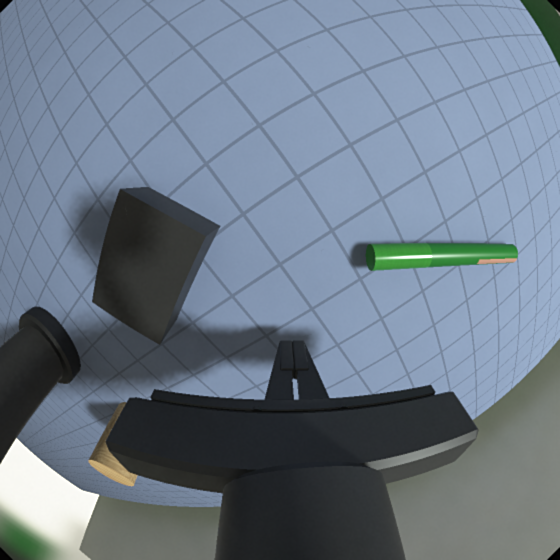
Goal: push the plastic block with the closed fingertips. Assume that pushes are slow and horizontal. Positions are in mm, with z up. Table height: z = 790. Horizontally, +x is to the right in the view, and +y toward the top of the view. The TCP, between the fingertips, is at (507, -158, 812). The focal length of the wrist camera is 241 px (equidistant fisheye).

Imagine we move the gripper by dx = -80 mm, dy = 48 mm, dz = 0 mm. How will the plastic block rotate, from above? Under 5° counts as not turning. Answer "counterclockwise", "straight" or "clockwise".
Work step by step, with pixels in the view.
The push goes from (291, 345) to (150, 271).
In the view, it goes mostly left.
The center of mass is at (149, 265). Projected to the push's height, it's at (144, 268).
The push's line passes through the center of mass.
Pushing left, through the center of mass, slides it with almost no turn.
Answer: straight
